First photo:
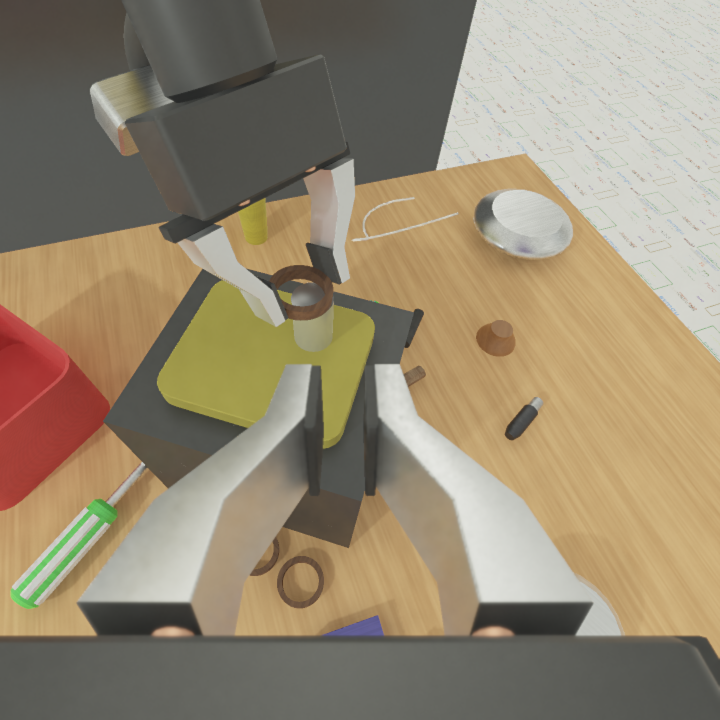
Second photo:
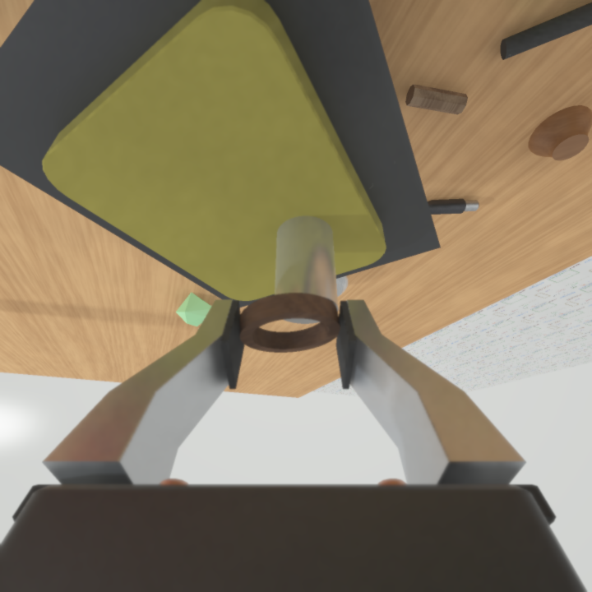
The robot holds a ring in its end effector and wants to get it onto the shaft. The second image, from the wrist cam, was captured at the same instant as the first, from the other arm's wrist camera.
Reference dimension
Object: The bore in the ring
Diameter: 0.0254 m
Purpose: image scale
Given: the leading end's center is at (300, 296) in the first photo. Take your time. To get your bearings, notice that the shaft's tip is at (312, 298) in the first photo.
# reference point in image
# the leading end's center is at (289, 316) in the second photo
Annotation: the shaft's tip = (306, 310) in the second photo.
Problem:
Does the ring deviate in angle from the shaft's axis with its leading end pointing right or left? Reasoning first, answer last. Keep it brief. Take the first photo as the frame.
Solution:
Leading end at (300, 296)
10 mm back along its center line: (301, 282)
If it were straight, that would be at (299, 283)
The difference has a component of 1.4 px right
At about 2.04 px/mm, that's 1.4 / 2.04 = 0.7 mm
Its rear end leans asin(0.7 / 10) = 4° that way, so its leading end points left
Answer: left
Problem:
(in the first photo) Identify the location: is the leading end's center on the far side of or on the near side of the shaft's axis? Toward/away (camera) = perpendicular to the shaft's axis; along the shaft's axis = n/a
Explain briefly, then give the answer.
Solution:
The first photo: leading end at (300, 296), shaft at (312, 298)
The second photo: leading end at (289, 316), shaft at (306, 310)
Let g be the gap along the axis, d the offset away from the first photo's camera, and s the offset to the right in the first photo
s ≈ -6.1 mm
In the first photo it looks 0.9 mm out along the axis: 0.64 g + 0.77 d + 0.02 s = 0.9
In the second photo it looks 2.0 mm out along the axis: 0.89 g - 0.34 d + 0.29 s = 2.0
Solving: g = 3.6 mm, d = -1.7 mm
Answer: near side
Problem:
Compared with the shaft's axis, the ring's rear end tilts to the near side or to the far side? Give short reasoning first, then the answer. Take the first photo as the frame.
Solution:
Leading end at (300, 296)
10 mm back along its center line: (301, 282)
If it were straight, that would be at (299, 283)
The difference has a component of 0.8 px to the far side
At about 1.53 px/mm, that's 0.8 / 1.53 = 0.5 mm
Its rear end leans asin(0.5 / 10) = 3° that way, so its leading end points to the near side
Answer: far side
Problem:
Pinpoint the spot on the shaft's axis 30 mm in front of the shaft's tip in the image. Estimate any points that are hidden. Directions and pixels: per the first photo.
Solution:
(311, 256)
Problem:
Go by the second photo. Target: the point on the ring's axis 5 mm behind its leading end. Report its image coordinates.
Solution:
(290, 330)
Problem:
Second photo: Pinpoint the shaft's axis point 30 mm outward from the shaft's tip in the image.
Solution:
(307, 399)
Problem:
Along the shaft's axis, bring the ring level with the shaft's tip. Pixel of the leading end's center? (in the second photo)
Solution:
(289, 307)
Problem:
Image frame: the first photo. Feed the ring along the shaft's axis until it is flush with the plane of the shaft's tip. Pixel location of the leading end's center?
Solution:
(300, 301)
